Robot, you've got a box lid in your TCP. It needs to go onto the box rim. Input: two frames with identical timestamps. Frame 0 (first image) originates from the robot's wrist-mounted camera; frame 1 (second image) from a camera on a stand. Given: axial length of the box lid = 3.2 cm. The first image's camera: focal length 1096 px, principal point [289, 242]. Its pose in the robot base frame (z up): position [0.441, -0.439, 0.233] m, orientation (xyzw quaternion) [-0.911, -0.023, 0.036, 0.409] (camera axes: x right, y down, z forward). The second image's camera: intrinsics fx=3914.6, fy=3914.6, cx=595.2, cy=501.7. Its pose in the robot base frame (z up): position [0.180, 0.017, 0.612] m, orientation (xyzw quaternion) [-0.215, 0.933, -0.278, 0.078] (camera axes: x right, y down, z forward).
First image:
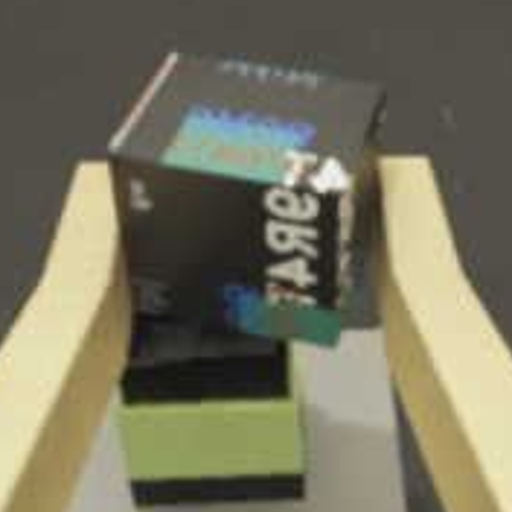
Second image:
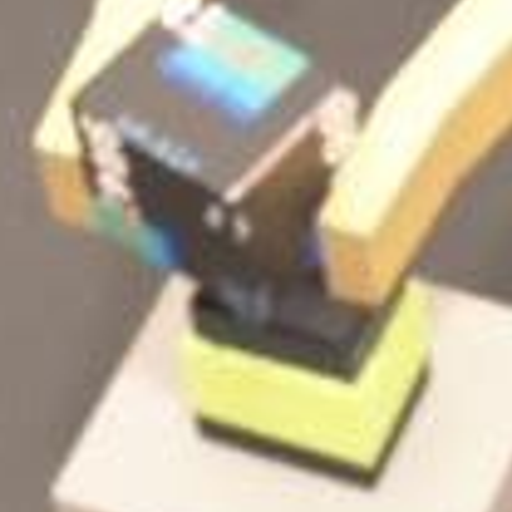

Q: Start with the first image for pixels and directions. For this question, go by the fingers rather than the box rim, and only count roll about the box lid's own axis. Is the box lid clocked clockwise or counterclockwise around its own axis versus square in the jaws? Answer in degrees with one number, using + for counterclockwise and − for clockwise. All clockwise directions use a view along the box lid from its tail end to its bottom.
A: -17.1

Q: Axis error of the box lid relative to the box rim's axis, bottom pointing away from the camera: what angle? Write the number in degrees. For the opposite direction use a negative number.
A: 0.4

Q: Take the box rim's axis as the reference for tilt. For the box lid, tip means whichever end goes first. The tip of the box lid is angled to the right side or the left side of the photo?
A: It is angled to the left side.

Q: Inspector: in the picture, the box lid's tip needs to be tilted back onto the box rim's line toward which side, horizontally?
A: Right

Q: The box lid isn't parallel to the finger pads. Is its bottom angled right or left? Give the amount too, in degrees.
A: 0.0°

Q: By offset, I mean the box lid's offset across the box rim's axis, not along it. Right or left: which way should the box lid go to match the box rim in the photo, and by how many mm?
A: Left, 10.0 mm

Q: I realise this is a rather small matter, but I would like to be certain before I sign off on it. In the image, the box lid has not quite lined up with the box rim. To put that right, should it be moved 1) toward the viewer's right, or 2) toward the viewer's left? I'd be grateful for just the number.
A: 2

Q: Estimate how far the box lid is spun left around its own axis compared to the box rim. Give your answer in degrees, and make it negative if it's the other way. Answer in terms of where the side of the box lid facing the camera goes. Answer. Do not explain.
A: 17.1

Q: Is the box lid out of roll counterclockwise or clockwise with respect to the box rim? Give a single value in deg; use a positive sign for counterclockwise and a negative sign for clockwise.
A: -17.1

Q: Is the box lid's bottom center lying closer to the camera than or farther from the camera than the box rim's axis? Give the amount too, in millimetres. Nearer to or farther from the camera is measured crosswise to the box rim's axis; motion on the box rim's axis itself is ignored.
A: 1.4 mm closer

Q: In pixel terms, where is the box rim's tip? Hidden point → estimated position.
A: [203, 316]

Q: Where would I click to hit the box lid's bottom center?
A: [256, 271]

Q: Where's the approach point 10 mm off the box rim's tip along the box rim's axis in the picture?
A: [197, 275]

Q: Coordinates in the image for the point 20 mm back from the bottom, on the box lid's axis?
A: [252, 180]

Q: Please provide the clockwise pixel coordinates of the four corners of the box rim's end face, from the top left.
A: [126, 276], [285, 269], [287, 358], [114, 366]

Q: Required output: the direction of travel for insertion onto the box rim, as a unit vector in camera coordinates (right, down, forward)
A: [0.05, 0.75, 0.66]

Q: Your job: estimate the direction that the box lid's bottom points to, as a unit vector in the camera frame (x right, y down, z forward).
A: [0.01, 0.75, 0.66]

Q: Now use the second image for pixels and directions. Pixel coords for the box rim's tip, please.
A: [295, 276]

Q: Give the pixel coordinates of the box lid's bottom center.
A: [234, 219]

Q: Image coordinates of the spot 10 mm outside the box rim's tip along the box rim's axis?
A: [290, 239]

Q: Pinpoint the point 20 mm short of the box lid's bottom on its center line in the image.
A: [217, 141]

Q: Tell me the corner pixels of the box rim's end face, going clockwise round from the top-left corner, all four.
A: [241, 201], [404, 250], [351, 353], [185, 303]

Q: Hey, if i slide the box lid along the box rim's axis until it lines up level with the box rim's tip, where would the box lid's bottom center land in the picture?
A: [240, 258]

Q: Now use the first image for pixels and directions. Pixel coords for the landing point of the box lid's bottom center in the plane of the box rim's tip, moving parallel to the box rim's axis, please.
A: [259, 315]

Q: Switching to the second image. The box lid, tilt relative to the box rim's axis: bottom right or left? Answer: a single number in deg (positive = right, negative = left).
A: 1.8

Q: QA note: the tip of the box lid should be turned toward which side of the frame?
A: Left
